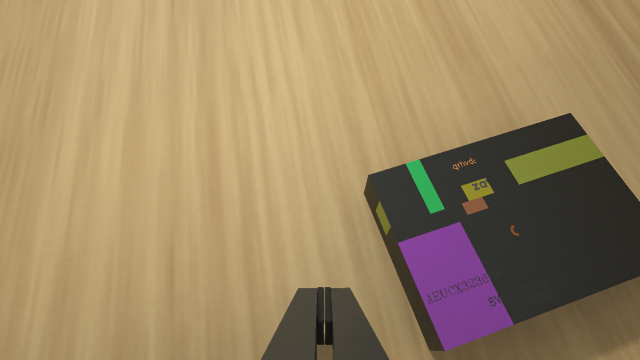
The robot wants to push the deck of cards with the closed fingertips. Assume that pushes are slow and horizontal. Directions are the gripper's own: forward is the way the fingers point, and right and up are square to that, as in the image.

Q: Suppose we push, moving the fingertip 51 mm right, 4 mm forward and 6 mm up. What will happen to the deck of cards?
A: It slides, and turns counterclockwise by about 15° (seen from above).

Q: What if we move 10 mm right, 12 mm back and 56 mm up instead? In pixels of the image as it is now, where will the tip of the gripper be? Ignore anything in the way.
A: (359, 126)
